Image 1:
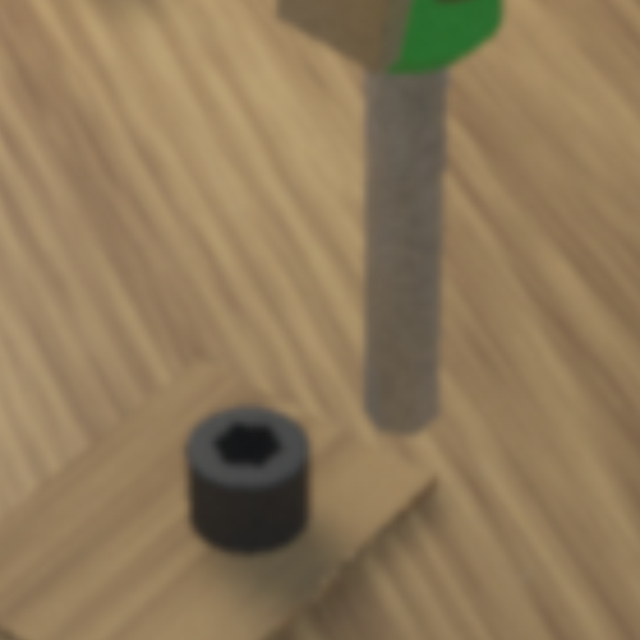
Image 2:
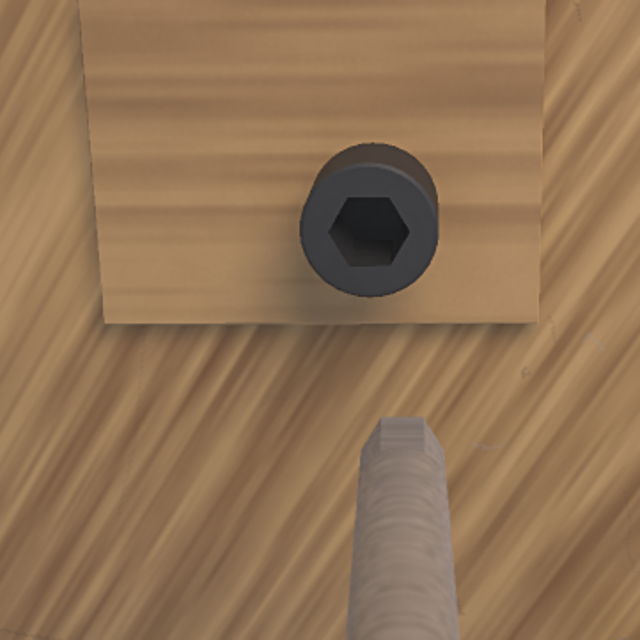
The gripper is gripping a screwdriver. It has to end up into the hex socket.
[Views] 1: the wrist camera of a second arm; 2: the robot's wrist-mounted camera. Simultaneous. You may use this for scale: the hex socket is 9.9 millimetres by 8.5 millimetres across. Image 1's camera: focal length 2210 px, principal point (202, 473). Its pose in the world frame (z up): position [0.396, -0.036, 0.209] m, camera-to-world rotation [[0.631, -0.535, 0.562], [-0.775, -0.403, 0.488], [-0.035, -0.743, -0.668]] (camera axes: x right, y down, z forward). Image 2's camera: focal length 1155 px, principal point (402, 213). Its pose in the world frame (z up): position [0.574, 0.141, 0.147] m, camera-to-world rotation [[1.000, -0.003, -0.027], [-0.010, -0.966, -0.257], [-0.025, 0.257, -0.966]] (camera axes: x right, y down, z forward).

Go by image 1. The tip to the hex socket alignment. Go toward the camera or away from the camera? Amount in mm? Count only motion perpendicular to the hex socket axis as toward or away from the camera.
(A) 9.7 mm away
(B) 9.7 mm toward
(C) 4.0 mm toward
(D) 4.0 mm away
A
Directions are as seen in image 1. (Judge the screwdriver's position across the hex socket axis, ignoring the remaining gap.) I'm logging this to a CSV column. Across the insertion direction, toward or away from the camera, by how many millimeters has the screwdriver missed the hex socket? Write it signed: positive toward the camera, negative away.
9.7
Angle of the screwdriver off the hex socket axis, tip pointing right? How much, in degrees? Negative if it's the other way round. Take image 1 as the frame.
+1
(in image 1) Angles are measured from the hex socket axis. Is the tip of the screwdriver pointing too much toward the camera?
Yes
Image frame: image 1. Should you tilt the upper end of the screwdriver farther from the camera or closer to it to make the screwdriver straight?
closer
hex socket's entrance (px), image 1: (247, 444)
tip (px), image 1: (401, 417)
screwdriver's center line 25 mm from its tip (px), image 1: (403, 249)
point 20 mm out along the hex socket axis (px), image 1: (244, 325)
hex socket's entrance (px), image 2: (369, 232)
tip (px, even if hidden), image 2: (402, 448)
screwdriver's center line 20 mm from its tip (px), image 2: (402, 535)
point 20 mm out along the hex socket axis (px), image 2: (358, 285)
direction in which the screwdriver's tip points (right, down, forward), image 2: [0.00, -0.22, 0.97]
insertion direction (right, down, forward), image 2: [0.03, -0.26, 0.97]
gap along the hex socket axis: 13.1 mm
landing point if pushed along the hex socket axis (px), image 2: (405, 400)
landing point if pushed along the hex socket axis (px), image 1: (398, 494)
